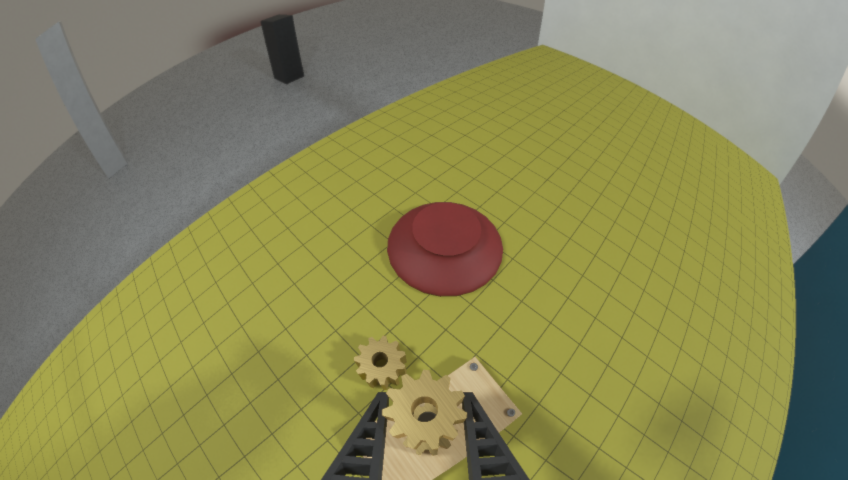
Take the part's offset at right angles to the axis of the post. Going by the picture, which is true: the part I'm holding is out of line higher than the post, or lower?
higher
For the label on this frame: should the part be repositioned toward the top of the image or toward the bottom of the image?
Bottom
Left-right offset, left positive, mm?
1.1 mm
